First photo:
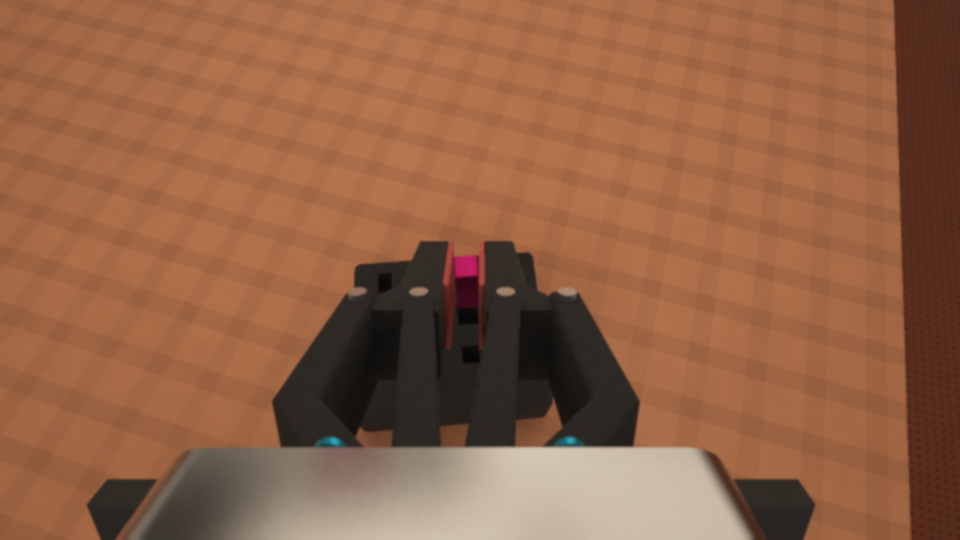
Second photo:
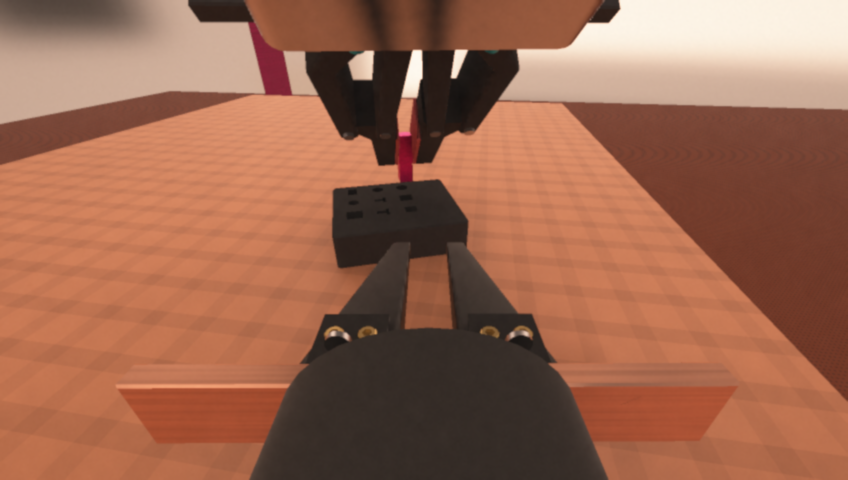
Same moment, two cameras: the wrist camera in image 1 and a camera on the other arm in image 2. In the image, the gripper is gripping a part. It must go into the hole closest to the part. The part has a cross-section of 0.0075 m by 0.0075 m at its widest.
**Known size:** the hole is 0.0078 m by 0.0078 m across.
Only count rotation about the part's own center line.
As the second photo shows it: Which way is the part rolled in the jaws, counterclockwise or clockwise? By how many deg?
5 deg counterclockwise

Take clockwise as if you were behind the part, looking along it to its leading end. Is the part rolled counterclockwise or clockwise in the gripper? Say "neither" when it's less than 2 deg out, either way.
Counterclockwise

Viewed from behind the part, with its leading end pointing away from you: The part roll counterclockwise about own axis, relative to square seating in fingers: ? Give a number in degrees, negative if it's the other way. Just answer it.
5
